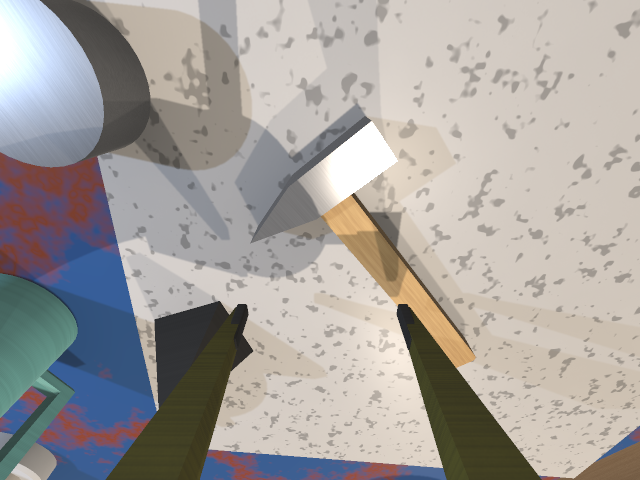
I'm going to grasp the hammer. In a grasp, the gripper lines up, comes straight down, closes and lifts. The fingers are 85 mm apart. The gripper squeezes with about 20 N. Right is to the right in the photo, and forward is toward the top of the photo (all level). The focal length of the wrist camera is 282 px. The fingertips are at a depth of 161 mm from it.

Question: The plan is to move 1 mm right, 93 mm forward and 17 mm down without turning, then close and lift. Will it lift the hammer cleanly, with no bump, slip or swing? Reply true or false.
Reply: false

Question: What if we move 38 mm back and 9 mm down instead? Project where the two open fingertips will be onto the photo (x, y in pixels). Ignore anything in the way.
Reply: [257, 342] and [385, 342]

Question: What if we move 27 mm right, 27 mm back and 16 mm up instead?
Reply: [295, 365] and [445, 365]
